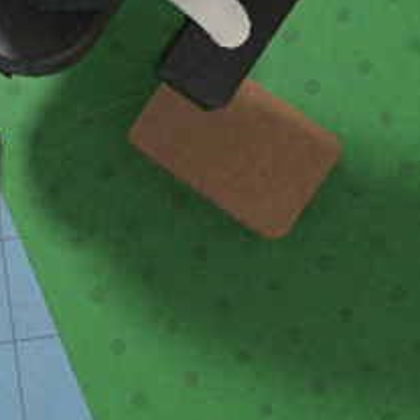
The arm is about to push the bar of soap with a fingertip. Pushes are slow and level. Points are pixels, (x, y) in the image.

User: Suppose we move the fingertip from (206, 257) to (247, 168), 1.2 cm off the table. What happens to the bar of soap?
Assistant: It slides, and turns counterclockwise by about 20° (seen from above).

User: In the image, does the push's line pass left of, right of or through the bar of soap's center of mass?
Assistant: Right of it

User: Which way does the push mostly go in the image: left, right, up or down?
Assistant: up
